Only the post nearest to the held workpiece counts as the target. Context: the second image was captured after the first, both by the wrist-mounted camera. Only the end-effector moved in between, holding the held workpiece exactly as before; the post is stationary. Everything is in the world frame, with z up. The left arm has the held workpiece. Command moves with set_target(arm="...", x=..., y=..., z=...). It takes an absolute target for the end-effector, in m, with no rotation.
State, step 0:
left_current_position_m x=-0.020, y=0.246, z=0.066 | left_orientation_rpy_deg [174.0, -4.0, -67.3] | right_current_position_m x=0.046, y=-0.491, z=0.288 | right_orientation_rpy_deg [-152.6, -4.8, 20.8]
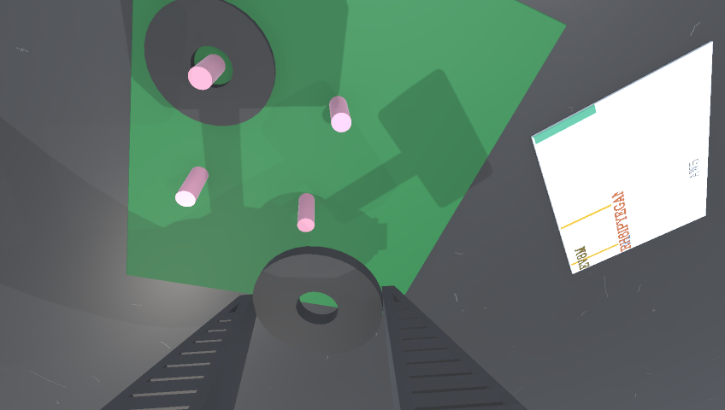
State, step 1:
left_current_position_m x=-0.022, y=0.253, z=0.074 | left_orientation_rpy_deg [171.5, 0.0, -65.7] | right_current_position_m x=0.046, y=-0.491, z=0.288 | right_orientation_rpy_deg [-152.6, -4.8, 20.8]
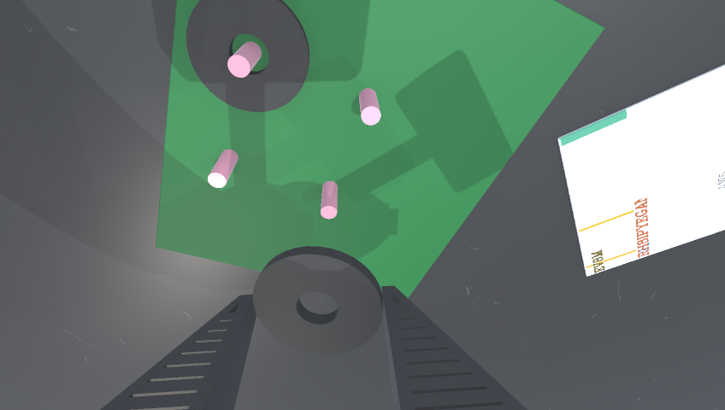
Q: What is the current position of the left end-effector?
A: x=-0.022, y=0.253, z=0.074
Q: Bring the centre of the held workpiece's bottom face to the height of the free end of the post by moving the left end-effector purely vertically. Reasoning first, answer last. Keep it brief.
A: Now at x=-0.022, y=0.253, z=0.074
Move by x=0.000, y=0.000, z=-0.048
x: -0.022 + 0.000 = -0.022
y: 0.253 + 0.000 = 0.253
z: 0.074 - 0.048 = 0.026
=> set_target(arm="left", x=-0.022, y=0.253, z=0.026)
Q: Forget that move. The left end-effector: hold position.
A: set_target(arm="left", x=-0.022, y=0.253, z=0.074)
